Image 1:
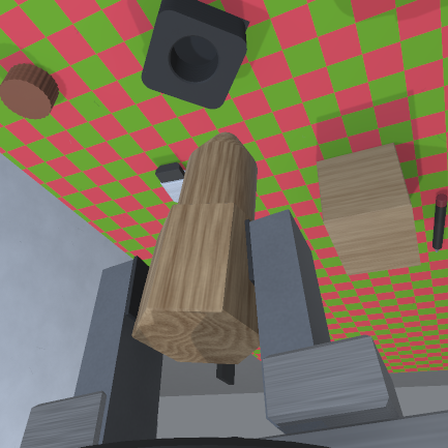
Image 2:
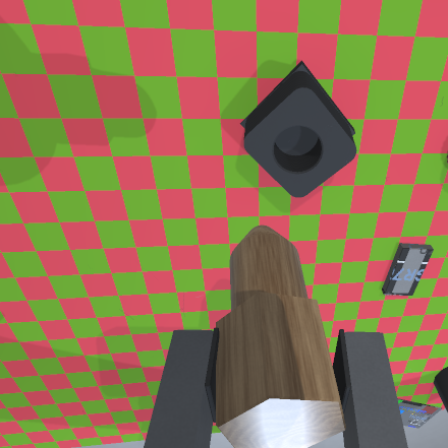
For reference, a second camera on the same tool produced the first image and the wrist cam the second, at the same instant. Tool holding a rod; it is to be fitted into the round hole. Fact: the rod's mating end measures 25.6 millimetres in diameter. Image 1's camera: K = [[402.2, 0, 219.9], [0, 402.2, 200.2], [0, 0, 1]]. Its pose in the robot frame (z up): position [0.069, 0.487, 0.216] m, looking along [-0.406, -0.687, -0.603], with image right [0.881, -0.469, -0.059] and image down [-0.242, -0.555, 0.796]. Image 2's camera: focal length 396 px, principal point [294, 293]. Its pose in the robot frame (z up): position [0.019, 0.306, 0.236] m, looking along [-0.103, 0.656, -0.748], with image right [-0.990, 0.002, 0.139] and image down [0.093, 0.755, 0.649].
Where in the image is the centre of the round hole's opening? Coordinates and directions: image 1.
[194, 60]
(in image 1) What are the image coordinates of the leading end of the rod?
[226, 142]
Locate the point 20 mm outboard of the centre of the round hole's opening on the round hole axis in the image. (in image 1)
[191, 79]
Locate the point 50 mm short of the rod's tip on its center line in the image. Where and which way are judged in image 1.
[210, 246]
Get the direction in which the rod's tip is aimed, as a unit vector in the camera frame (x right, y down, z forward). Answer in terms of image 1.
[0.10, -0.73, 0.68]
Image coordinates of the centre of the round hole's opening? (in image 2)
[297, 150]
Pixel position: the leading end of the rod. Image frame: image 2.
[261, 235]
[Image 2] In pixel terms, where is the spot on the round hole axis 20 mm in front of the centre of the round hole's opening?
[299, 169]
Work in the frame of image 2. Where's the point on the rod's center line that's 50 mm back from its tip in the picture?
[274, 337]
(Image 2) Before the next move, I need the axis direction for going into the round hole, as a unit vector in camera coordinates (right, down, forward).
[-0.04, -0.72, 0.70]
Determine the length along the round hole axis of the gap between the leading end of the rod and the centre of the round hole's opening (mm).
78 mm
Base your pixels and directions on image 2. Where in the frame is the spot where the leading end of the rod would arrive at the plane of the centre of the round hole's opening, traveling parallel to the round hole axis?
[264, 145]
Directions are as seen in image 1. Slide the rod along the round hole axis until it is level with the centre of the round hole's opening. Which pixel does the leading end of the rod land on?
[226, 50]
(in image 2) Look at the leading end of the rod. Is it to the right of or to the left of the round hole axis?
Left
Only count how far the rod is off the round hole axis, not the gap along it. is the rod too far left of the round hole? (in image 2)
yes
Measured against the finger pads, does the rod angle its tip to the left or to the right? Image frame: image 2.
Left
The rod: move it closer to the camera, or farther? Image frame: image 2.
Farther
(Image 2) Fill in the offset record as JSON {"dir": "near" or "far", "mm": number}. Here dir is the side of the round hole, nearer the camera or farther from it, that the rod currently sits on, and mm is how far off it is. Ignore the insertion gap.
{"dir": "near", "mm": 3}
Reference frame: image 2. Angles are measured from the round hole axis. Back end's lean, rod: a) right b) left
a
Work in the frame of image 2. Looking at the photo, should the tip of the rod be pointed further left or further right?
It should be pointed further right.
